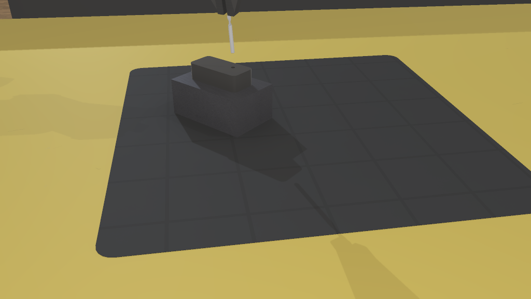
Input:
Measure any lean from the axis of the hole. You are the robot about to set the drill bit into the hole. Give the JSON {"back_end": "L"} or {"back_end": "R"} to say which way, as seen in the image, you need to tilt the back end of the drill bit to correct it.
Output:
{"back_end": "R"}
